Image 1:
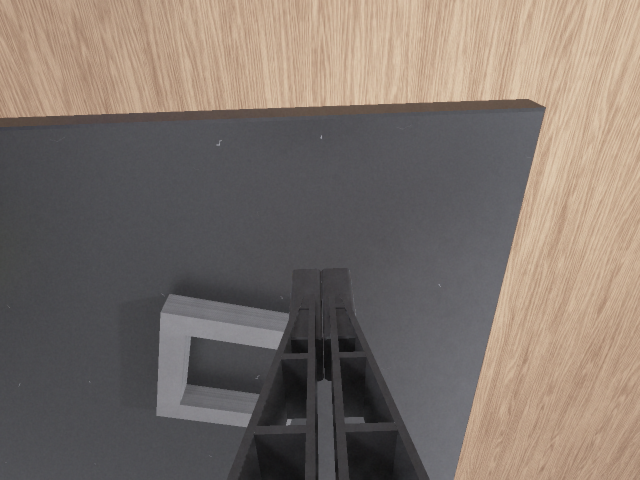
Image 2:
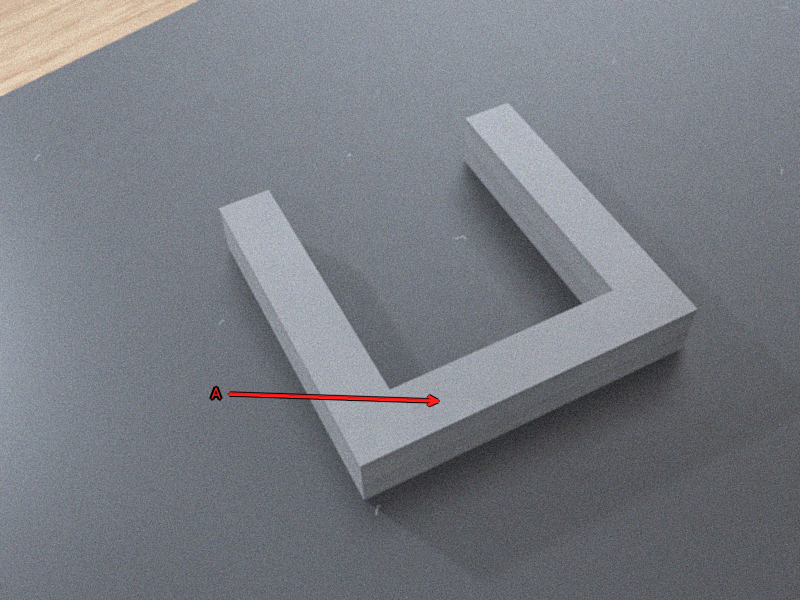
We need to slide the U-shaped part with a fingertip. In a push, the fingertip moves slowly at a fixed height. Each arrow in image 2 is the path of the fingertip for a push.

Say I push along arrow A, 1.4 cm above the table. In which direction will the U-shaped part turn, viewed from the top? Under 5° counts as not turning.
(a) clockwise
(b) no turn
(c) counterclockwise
c
